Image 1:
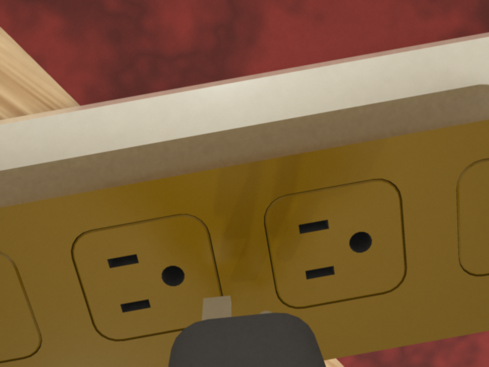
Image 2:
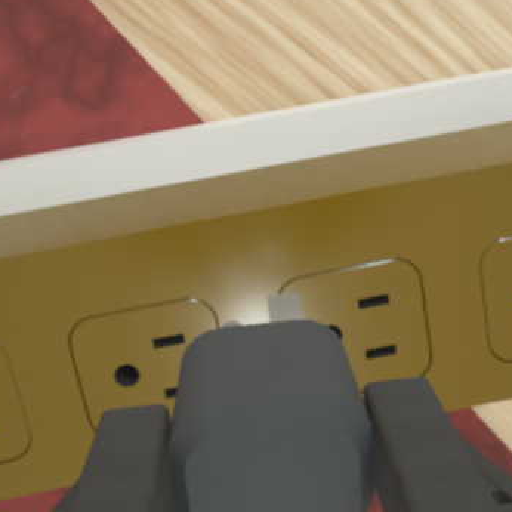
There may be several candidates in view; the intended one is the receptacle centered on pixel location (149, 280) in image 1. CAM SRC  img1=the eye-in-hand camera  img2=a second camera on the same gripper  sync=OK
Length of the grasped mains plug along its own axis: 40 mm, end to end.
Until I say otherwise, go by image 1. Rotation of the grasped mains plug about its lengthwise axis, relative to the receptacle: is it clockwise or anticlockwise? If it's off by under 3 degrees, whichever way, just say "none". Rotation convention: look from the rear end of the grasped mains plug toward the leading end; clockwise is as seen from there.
clockwise
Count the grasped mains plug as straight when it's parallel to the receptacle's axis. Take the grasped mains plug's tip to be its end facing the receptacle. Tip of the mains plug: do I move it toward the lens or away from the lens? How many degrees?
Toward the lens, 4°
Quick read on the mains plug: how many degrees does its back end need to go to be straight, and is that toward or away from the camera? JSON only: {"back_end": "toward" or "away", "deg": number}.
{"back_end": "away", "deg": 4}
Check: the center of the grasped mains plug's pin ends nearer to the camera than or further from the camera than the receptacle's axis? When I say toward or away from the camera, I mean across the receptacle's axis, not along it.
further
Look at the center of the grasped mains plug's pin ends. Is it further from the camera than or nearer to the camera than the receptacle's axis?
further
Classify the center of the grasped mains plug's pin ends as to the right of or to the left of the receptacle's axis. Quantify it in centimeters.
right, 2.29 cm
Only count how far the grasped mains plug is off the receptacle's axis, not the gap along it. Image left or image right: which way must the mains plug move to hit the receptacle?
Image left
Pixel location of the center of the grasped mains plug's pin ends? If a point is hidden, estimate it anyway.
[241, 321]
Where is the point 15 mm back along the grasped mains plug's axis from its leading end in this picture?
[244, 359]
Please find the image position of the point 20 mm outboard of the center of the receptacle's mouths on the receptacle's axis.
[135, 328]
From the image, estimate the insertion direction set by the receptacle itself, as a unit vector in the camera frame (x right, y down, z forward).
[-0.05, -0.29, 0.95]
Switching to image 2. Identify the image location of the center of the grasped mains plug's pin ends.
[260, 326]
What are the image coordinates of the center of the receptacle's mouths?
[355, 331]
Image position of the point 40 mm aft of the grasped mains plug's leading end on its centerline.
[274, 488]
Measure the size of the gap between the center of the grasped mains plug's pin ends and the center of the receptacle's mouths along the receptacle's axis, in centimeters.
0.88 cm
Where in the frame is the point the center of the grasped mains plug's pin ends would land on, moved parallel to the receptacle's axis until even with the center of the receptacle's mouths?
[258, 307]
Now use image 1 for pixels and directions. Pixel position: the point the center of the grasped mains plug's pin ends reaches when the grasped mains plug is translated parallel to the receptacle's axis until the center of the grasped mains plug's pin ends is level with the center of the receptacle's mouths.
[239, 301]
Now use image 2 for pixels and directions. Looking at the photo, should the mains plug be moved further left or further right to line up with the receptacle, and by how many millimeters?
Further right, 19.7 mm
